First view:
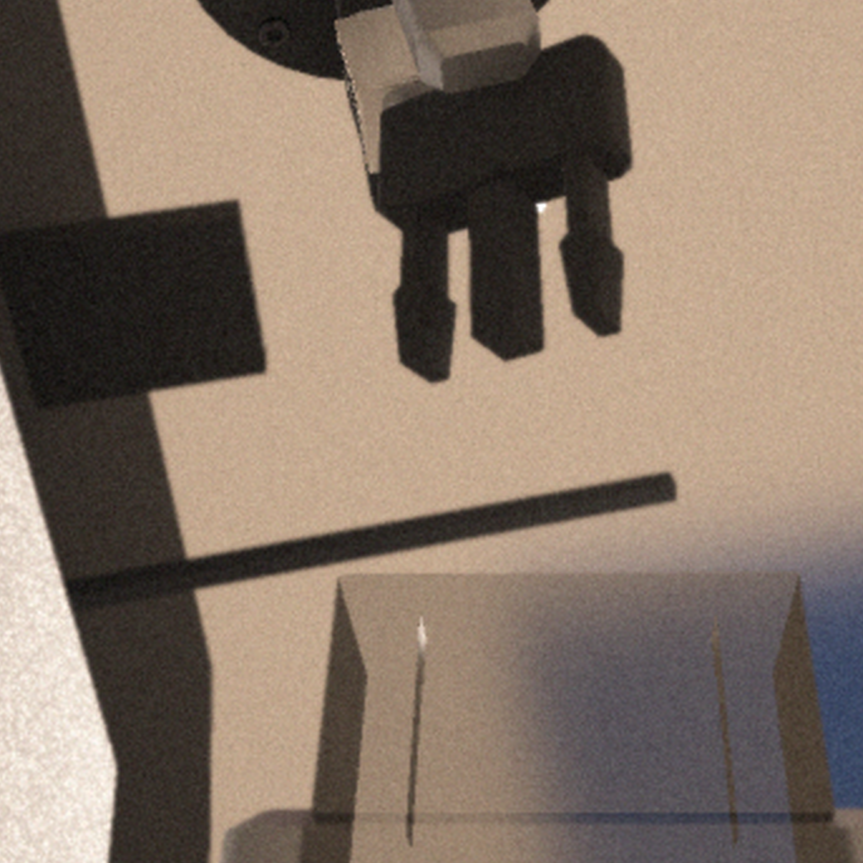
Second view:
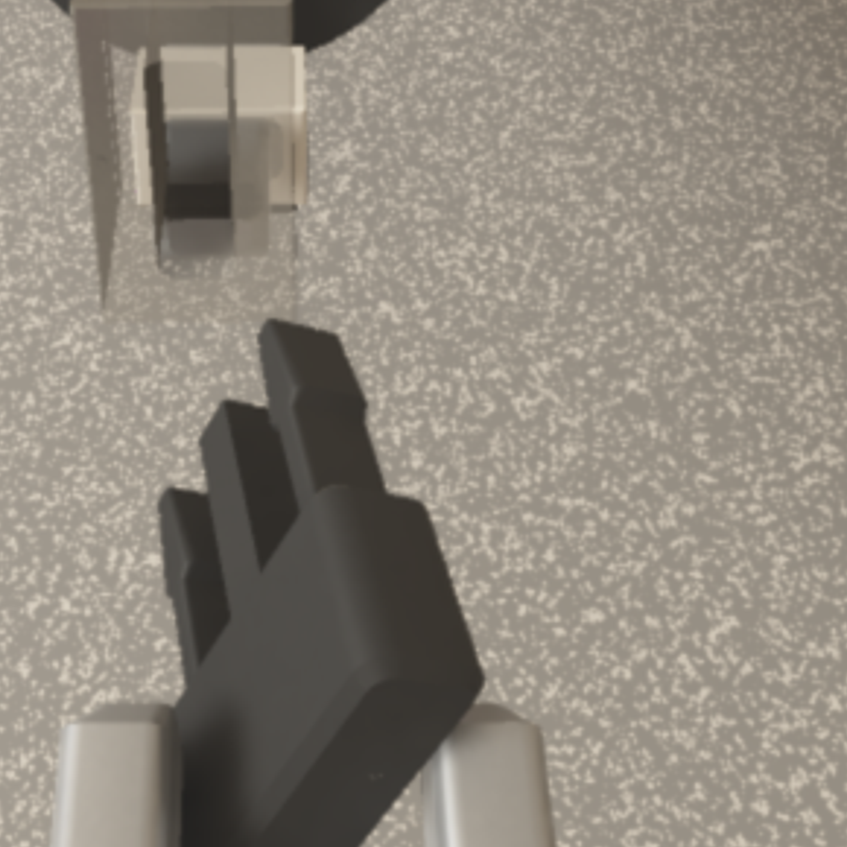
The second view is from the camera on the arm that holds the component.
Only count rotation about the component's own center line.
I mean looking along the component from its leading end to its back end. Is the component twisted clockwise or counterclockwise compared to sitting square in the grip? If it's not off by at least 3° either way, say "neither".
Counterclockwise

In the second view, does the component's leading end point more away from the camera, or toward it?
Away
